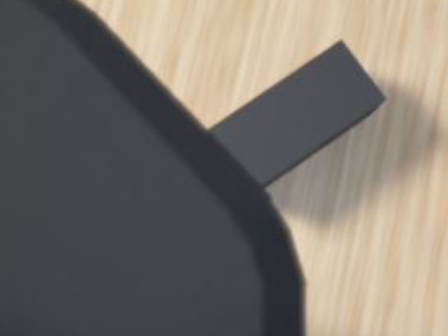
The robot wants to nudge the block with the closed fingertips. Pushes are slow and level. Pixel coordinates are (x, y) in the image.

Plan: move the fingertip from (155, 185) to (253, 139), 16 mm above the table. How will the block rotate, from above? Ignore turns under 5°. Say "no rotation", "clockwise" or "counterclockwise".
no rotation
